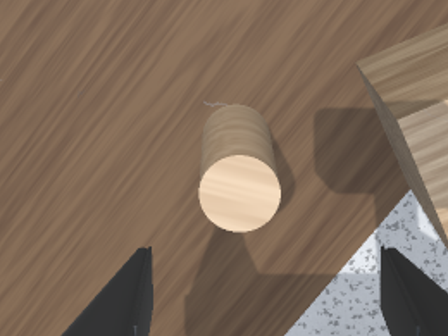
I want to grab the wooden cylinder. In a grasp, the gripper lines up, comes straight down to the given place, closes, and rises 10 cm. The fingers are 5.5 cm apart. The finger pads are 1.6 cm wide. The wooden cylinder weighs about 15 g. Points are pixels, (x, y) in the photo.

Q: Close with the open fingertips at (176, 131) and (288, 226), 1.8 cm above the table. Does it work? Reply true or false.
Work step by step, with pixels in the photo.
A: Way in: clear.
The fingers overlap it by 3.0 cm from their tips.
Width at the pads: 2.5 cm
Once gripped, the pads press on it head-on.
Weight: about 15 g
Center of mass: (237, 162), 0.8 cm horizontally from the middle of where it's gripped
The pads can hold that.
Answer: true
